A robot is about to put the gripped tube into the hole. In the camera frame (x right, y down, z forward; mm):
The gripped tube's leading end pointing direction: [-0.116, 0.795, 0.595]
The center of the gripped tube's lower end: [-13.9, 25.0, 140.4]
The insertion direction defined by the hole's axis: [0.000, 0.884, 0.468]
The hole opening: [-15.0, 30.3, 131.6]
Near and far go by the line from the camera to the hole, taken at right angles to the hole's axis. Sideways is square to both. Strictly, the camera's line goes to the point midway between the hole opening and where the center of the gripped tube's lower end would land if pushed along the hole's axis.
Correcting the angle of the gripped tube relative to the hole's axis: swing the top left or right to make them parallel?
left
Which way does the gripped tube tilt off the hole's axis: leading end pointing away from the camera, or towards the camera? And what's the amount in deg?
away, 10°
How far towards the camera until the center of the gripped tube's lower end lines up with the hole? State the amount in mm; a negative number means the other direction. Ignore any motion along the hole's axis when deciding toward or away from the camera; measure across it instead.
+10.1
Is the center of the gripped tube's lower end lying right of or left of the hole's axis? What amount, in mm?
right, 2.5 mm
